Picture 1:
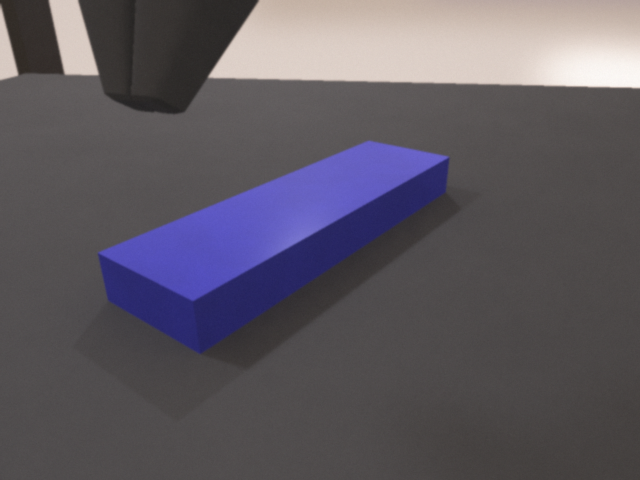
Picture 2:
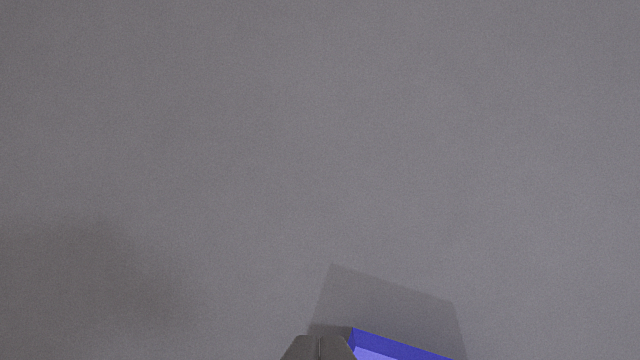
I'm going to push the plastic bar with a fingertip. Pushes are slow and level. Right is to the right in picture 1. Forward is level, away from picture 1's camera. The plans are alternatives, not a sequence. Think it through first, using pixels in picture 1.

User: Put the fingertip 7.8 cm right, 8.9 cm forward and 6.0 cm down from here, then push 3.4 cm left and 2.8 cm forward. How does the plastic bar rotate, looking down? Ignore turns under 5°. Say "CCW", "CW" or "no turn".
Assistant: Center of mass: (309, 215)
Path: (456, 215) to (358, 188)
Looking along the push, its line passes 3.0 cm right of the center of mass.
Pushing on the right turns it counterclockwise.
Answer: CCW

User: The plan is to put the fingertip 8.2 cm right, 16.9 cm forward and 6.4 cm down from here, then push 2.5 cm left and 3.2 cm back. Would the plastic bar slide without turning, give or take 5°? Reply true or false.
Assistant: Center of mass: (309, 215)
Path: (426, 159) to (383, 182)
The line of the push goes through the center of mass.
That leaves almost no lever to turn it.
Answer: true
